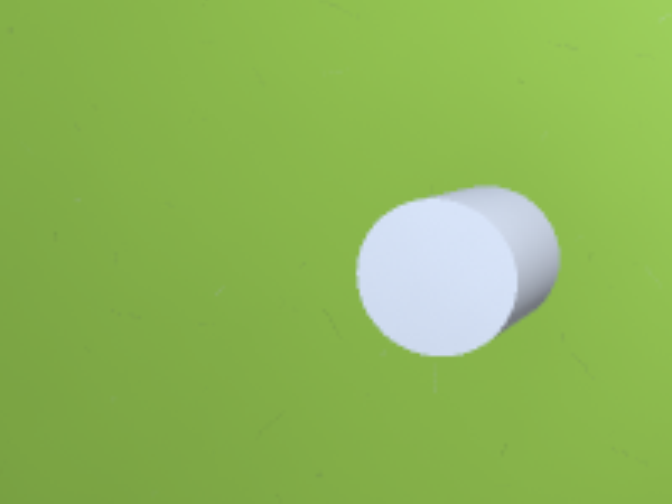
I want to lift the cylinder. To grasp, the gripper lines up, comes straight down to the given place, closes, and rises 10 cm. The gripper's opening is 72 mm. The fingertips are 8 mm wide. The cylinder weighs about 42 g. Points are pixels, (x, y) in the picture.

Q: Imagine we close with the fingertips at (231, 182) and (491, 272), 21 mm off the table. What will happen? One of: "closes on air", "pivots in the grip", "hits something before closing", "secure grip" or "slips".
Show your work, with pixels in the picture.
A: Way in: a finger hits the cylinder at (474, 269).
Answer: hits something before closing
